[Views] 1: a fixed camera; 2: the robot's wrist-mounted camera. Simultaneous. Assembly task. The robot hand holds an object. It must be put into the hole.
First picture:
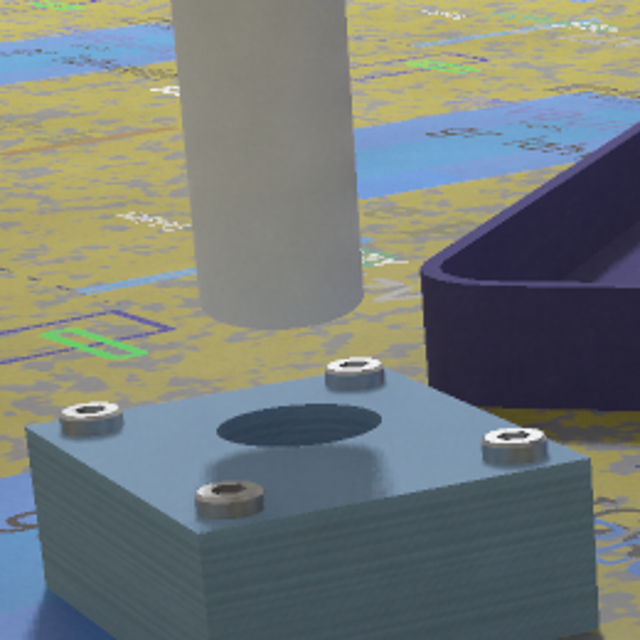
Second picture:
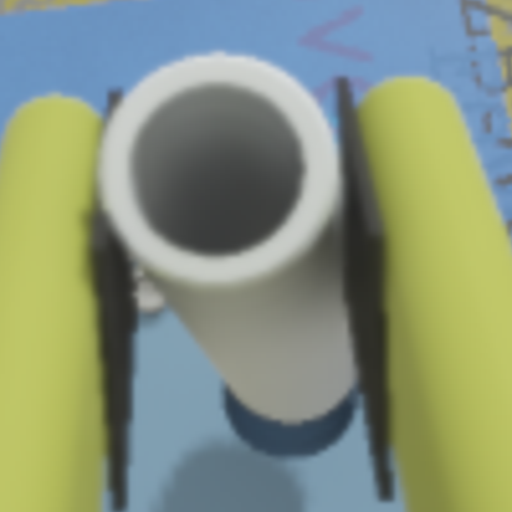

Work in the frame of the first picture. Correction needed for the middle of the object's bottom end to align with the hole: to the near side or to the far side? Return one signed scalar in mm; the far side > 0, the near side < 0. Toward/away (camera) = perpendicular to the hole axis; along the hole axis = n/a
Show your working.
The first picture: leading end at (282, 297), hole at (299, 424)
The second picture: leading end at (290, 350), hole at (290, 391)
Let g be the gap along the axis, d the offset away from the first picture's camera, and s the offset to the right in the first picture
s ≈ -0.6 mm
In the first picture it looks 12.8 mm out along the axis: 0.97 g + 0.25 d = 12.8
In the second picture it looks 4.7 mm out along the axis: 0.26 g + 0.9 d - 0.35 s = 4.7
Solving: g = 12.9 mm, d = 1.3 mm
Answer: -1.3
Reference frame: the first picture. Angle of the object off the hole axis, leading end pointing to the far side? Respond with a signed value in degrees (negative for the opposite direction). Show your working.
If it were straight, the object would be seen about 78° from end-on
It's seen about 68° from end-on
Its tail end leans 78 - 68 = 10° to the near side, so its leading end points to the far side
Answer: +10
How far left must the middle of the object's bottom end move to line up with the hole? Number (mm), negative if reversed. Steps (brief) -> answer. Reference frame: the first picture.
Leading end at (282, 297), hole at (299, 424)
Gap along the axis ≈ 12.9 mm
Pushed straight in, it lands at (293, 422)
Its miss has a component of 5.4 px left
Scale that way ≈ 9.73 px/mm
Offset = 5.4 / 9.73 = 0.6 mm
Answer: -0.6
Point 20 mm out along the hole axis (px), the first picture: (281, 229)
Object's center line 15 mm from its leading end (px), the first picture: (270, 153)
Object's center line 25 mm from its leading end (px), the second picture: (278, 322)
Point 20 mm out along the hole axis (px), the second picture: (291, 344)
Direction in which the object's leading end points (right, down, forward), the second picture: [0.11, 0.26, 0.96]
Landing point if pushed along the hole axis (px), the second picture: (289, 380)
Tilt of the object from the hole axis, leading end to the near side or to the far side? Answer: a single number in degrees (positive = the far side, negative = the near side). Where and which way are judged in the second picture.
+10
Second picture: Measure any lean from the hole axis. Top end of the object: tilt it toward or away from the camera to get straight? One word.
away
